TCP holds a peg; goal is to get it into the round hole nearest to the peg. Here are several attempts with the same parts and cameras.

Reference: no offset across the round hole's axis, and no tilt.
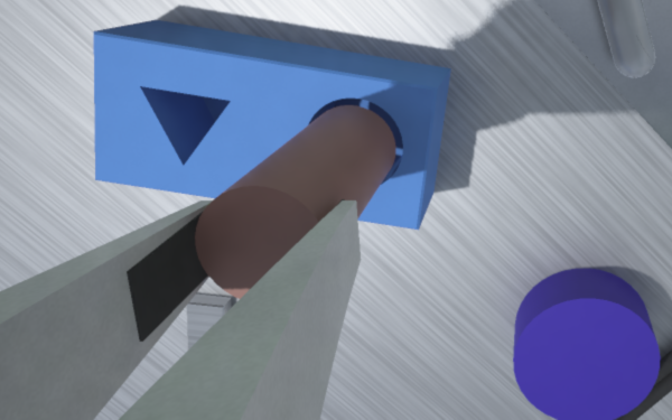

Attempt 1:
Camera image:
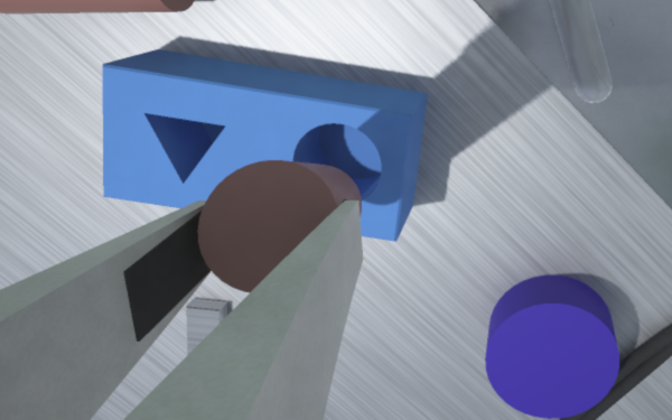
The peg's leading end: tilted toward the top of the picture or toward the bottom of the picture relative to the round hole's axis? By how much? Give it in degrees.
Down, 22 deg
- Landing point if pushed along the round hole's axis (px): (340, 179)

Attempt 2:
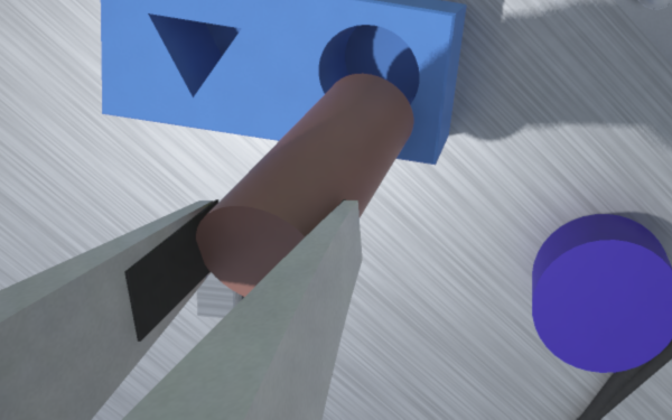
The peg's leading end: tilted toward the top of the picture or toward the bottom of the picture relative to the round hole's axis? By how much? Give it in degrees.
Up, 13 deg
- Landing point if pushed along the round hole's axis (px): (373, 110)

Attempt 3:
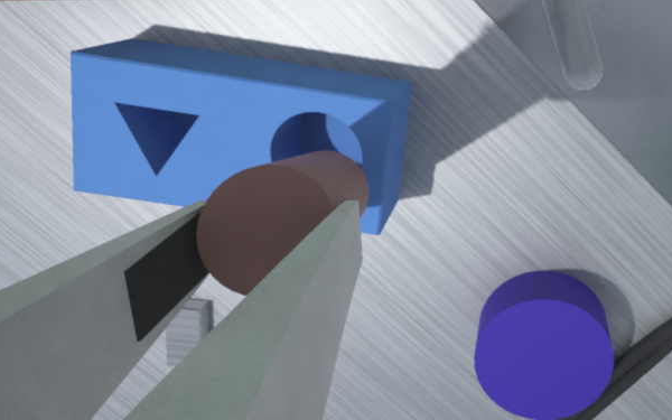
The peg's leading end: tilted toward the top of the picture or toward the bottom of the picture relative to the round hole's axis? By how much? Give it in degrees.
Down, 17 deg
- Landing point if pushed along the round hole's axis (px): (339, 176)
